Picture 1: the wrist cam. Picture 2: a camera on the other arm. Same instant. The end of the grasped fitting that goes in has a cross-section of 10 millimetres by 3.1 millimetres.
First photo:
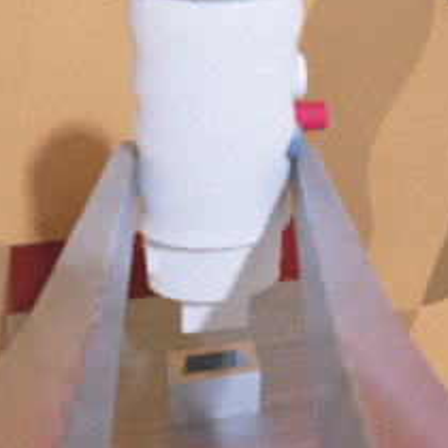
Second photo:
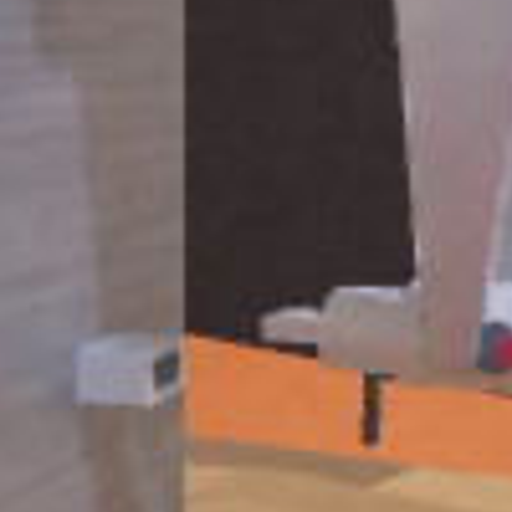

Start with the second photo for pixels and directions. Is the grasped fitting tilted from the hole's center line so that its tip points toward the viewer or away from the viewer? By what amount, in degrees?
0°

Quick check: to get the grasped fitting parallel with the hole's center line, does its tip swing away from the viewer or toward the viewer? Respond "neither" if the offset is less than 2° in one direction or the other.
neither
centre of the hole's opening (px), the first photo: [213, 361]
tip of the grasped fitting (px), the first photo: [214, 323]
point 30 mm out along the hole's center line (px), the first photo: [214, 213]
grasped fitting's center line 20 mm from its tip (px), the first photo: [214, 214]
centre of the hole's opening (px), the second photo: [165, 370]
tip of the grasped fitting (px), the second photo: [272, 324]
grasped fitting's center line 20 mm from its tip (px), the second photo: [421, 333]
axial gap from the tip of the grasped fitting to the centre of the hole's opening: 14.5 mm
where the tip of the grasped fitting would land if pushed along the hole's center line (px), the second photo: [169, 319]
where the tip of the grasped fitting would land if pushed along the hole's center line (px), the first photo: [213, 391]
